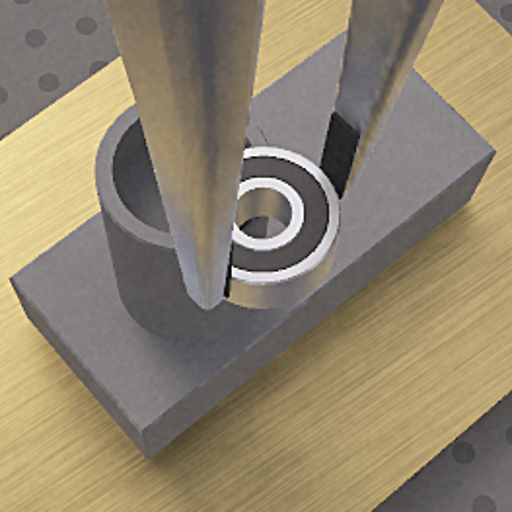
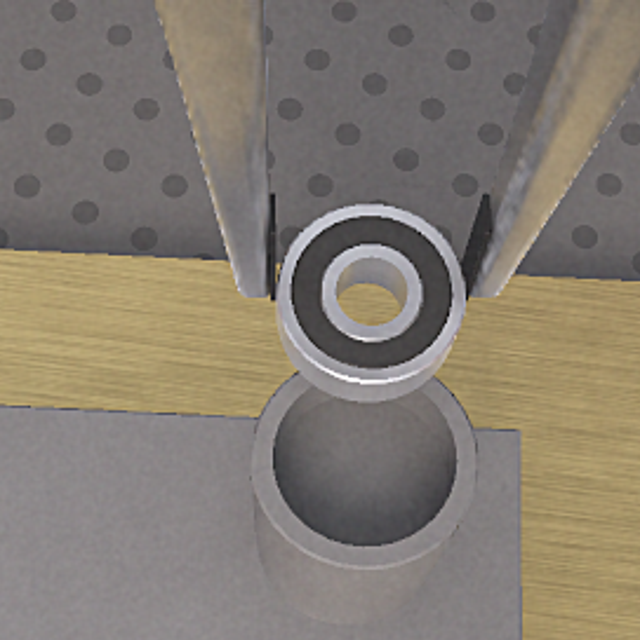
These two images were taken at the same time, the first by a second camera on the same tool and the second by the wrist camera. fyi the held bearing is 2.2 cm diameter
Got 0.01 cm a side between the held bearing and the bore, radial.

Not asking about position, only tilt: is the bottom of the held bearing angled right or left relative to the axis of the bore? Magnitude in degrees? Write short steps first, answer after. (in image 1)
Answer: Bottom at [262, 241]
10 mm back along its center line: [262, 202]
If it were straight, that would be at [267, 206]
The difference has a component of 4.2 px left
At about 7.25 px/mm, that's 4.2 / 7.25 = 0.6 mm
Its top leans asin(0.6 / 10) = 3° that way, so its bottom points right
So: Right, 3°
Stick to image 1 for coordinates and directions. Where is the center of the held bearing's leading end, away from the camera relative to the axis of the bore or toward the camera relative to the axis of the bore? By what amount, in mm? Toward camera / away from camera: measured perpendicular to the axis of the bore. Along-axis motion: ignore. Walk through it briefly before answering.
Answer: Image 1: bottom at [262, 241], bore at [184, 168]
Image 2: bottom at [366, 315], bore at [364, 457]
Let g be the gap along the axis, d the offset away from image 1's camera, and s the offset to the right in image 1
s ≈ 12.2 mm
In image 1 it looks -10.5 mm out along the axis: 0.52 g + 0.85 d - 0.07 s = -10.5
In image 2 it looks 17.0 mm out along the axis: 0.33 g - 0.8 d + 0.5 s = 17.0
Solving: g = 2.2 mm, d = -12.7 mm
So: Toward, 12.7 mm
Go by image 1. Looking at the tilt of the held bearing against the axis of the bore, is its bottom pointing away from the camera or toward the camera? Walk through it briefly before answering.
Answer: If it were straight, the held bearing would be seen about 28° from end-on
It's seen about 31° from end-on
Its top leans 31 - 28 = 3° away from the camera, so its bottom points toward the camera
So: Toward
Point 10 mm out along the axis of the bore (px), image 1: [183, 129]
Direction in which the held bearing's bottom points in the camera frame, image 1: [0.03, 0.29, 0.96]
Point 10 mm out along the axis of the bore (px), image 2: [371, 428]
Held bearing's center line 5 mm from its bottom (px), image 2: [370, 299]
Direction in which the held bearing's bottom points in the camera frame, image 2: [-0.03, 0.15, 0.99]
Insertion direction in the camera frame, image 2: [-0.02, 0.23, 0.97]
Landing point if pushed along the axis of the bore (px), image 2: [365, 323]
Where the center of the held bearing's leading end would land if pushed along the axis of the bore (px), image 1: [261, 247]
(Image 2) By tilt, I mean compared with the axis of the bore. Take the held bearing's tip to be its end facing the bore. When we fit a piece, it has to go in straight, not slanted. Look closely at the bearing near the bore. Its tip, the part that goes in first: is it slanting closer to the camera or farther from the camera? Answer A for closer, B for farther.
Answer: B
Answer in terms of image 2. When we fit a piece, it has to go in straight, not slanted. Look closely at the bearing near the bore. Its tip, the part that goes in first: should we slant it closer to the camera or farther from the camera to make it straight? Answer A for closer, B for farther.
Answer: A
